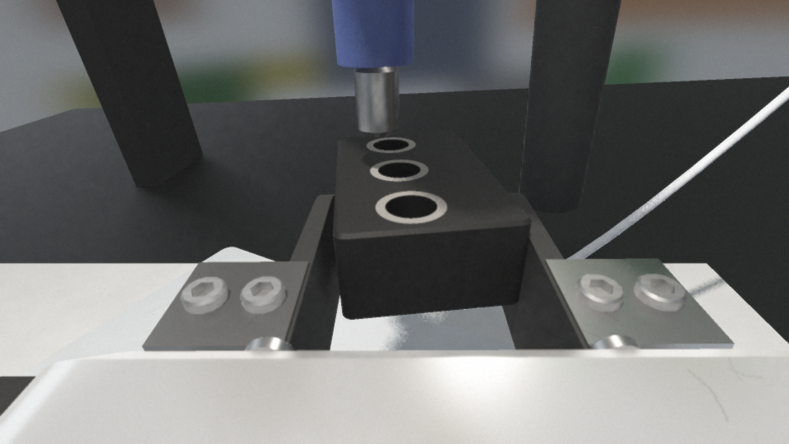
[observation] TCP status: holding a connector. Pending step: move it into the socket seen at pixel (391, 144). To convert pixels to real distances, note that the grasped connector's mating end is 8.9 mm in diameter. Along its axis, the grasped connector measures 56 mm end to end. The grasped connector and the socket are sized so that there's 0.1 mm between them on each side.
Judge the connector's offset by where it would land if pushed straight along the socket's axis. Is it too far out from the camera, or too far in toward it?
Too far in toward the camera, 14 mm.
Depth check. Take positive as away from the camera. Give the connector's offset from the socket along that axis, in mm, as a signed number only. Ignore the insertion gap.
-14
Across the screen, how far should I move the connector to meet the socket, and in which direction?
3 mm to the right
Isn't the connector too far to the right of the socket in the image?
No
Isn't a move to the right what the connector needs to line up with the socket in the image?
Yes
